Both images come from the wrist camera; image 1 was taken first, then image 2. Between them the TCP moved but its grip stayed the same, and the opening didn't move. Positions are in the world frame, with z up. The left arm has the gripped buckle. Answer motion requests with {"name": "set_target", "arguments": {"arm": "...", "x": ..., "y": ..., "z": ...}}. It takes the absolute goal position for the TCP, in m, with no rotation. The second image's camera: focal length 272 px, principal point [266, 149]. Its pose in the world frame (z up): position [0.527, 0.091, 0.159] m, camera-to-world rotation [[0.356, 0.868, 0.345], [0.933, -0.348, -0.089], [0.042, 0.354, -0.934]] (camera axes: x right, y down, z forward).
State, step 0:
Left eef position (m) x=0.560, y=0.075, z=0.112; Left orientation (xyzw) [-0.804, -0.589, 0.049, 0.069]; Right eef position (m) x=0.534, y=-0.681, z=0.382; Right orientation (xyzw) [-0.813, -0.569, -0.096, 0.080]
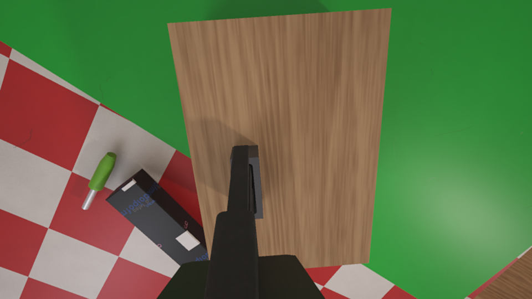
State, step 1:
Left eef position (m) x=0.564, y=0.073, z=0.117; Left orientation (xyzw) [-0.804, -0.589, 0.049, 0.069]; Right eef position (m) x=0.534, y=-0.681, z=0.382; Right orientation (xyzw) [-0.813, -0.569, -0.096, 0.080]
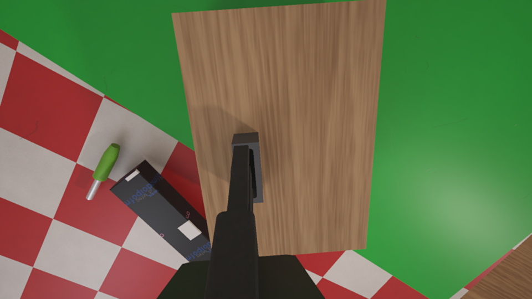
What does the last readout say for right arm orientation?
[-0.813, -0.569, -0.096, 0.080]
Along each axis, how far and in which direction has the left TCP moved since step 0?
x=0.004, y=-0.002, z=0.005
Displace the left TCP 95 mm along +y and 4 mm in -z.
{"name": "set_target", "arguments": {"arm": "left", "x": 0.564, "y": 0.168, "z": 0.113}}
